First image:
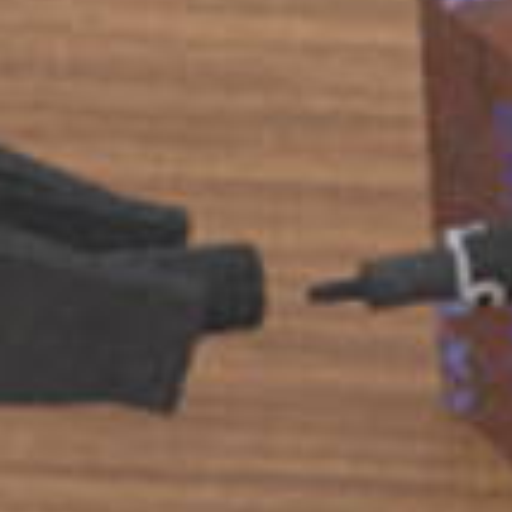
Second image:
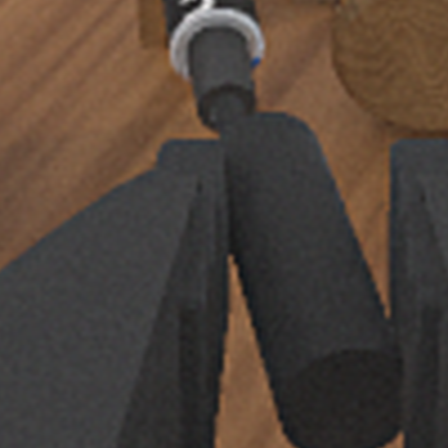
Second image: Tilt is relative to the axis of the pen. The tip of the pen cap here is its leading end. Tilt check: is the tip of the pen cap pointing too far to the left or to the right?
left
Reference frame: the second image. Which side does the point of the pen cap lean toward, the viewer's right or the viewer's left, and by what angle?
The viewer's left, 4°
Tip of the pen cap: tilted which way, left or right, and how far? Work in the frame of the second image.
4° to the left
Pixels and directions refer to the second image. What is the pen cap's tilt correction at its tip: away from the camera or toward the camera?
The tip needs 5° toward the camera.
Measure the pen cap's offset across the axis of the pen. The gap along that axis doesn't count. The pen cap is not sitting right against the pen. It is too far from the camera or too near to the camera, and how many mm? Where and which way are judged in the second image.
Too near to the camera, by 3.4 mm.
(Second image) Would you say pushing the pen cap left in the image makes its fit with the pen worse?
No
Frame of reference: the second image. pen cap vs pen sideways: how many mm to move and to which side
2.7 mm, left
